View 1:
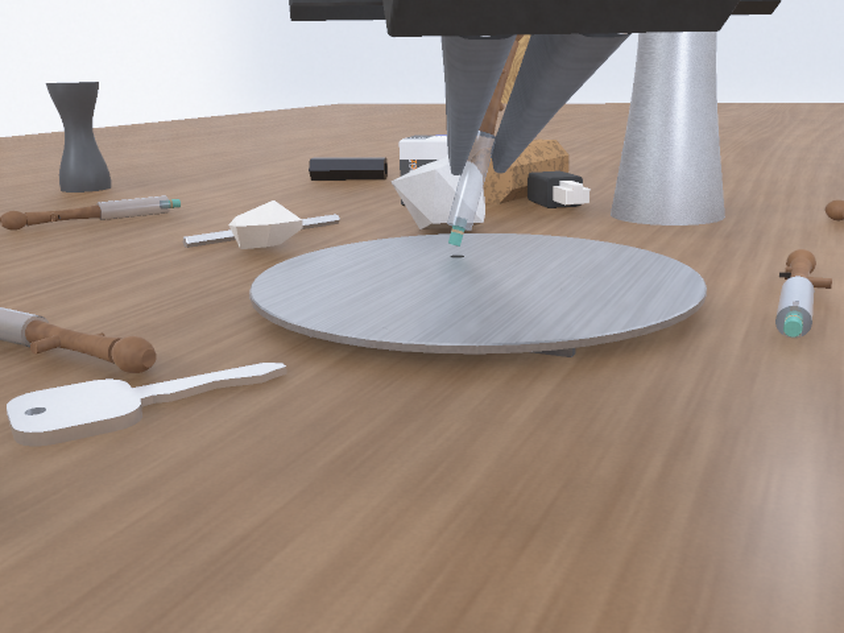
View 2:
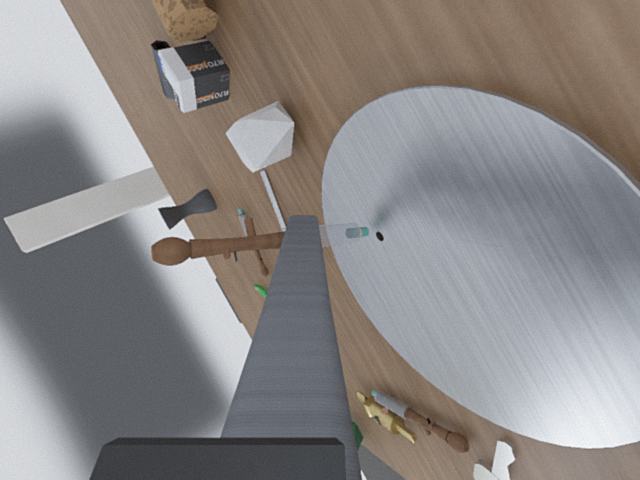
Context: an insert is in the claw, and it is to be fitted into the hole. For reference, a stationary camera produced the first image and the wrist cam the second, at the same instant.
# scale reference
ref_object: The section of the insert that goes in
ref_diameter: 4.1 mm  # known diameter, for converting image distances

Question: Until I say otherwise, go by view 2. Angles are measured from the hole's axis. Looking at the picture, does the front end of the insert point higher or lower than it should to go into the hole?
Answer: lower

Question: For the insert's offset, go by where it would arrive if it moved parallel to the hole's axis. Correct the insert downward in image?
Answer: Yes

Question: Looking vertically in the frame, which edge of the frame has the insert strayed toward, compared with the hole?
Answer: The top edge

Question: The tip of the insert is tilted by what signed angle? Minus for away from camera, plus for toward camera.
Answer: -11°

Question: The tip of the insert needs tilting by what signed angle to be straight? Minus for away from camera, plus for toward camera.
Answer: +11°

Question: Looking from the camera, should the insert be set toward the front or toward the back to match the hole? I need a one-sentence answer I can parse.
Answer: It should be set toward the front.
